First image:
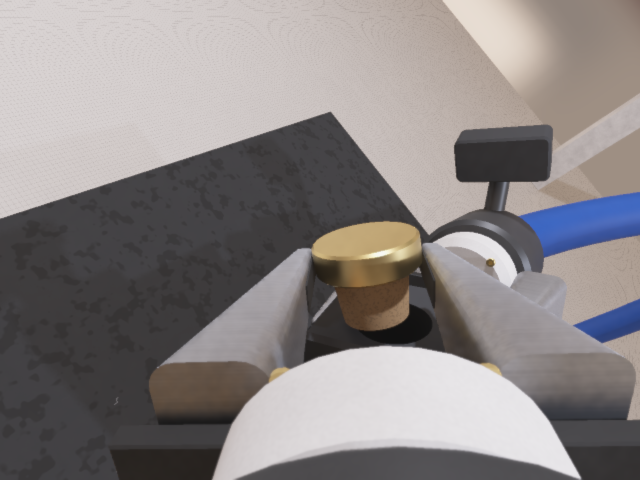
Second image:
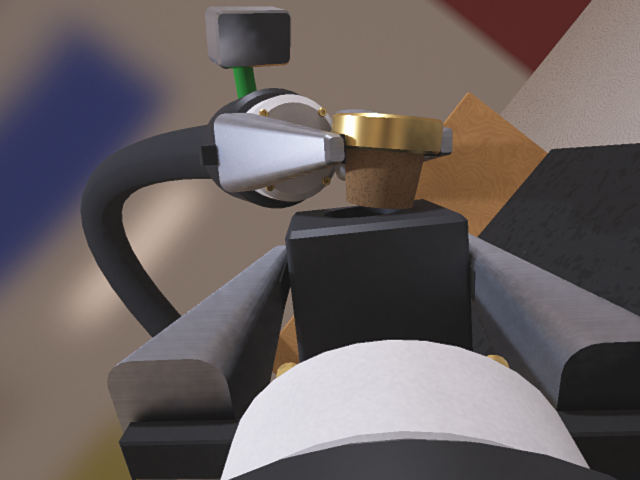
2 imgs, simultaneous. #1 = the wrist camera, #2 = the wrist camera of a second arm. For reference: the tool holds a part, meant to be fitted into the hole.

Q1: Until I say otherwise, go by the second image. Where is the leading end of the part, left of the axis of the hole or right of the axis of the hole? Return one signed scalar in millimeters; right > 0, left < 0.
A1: 6.3
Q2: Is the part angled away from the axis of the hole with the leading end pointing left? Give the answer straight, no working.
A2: Yes
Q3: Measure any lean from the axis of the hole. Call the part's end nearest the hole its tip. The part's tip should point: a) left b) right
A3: b
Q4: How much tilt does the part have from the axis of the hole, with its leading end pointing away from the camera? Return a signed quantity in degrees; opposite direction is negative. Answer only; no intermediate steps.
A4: 1
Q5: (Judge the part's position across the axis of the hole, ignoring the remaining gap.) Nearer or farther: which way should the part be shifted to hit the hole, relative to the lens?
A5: Nearer
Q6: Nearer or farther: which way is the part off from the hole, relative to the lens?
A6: Farther
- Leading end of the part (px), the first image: x=376, y=313
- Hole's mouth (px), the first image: x=393, y=321
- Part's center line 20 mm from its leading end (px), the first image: x=368, y=266
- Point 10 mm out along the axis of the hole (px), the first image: x=393, y=298
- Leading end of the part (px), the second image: x=379, y=203
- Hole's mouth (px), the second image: x=362, y=211
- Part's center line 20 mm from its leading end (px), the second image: x=384, y=149
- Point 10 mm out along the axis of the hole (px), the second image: x=360, y=184
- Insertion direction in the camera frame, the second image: [0.10, 0.98, 0.19]
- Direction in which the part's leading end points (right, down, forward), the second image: [-0.07, 0.97, 0.23]
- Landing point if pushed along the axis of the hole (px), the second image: x=379, y=209
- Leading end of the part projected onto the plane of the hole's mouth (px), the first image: x=376, y=318
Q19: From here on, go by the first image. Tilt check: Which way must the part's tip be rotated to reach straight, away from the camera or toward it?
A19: The tip must be rotated 5° away from the camera.
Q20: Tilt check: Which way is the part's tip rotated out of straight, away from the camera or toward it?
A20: The tip is rotated 5° toward the camera.
